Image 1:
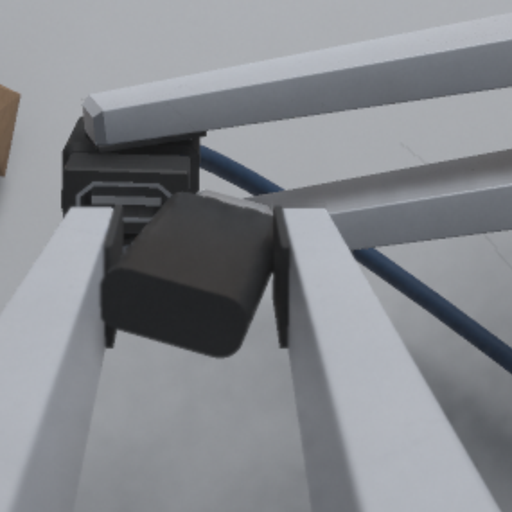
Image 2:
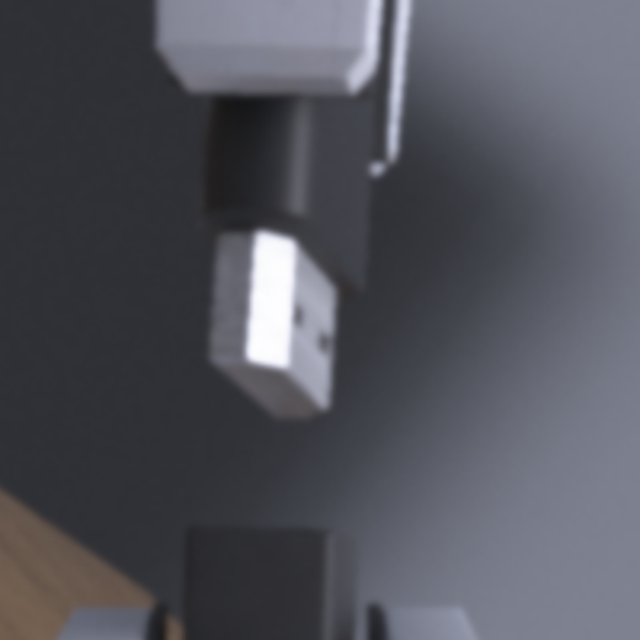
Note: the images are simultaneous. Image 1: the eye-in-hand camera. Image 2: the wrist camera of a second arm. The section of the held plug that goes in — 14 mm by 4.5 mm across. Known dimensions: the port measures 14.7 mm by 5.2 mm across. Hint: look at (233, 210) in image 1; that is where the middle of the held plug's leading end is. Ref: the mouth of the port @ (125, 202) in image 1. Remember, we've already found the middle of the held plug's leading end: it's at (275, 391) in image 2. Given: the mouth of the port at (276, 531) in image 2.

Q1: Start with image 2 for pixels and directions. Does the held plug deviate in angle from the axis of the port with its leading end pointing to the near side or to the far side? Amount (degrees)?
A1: 10 degrees to the near side
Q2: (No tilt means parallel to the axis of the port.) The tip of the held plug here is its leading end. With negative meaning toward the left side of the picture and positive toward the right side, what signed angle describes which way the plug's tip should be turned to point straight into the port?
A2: +2°
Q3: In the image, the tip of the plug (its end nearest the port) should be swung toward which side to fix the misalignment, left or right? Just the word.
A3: right
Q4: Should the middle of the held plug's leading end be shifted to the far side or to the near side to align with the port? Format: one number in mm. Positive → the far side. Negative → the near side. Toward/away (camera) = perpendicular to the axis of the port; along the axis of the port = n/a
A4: 17.1
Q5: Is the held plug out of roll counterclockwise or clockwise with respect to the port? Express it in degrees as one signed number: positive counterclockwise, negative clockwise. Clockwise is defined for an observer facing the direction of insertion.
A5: -11
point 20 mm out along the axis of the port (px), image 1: (116, 240)
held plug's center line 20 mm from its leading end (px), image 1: (209, 249)
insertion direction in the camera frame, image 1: [0.00, -0.21, 0.98]
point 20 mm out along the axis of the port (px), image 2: (285, 266)
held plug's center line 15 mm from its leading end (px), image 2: (288, 181)
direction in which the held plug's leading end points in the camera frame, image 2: [-0.06, 0.97, -0.22]
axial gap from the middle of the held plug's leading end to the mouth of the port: 9.0 mm
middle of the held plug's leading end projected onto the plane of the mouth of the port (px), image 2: (271, 524)
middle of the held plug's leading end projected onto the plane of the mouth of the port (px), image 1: (232, 194)
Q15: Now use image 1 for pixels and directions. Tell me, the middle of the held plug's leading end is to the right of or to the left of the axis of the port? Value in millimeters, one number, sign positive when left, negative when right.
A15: -16.9
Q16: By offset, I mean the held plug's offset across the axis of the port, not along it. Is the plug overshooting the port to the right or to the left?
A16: right
